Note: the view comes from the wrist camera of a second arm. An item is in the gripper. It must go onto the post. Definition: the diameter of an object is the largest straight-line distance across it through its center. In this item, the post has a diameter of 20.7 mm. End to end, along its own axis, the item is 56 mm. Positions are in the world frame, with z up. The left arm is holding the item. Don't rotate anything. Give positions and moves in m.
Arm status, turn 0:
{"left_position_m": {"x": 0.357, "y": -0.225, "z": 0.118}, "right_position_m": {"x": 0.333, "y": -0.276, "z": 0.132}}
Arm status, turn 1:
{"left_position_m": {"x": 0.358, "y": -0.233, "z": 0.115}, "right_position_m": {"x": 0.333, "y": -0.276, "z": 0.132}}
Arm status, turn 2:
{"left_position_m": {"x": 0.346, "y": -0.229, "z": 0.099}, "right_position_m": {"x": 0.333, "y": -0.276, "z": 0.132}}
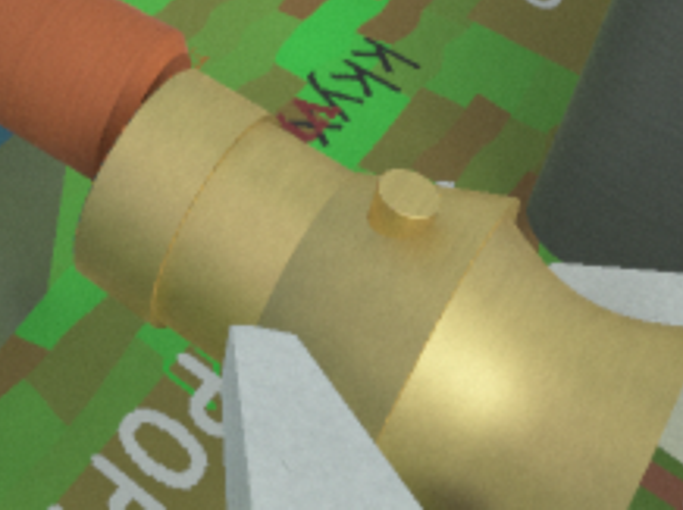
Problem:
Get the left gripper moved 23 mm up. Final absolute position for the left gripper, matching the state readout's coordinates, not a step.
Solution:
{"x": 0.346, "y": -0.229, "z": 0.122}
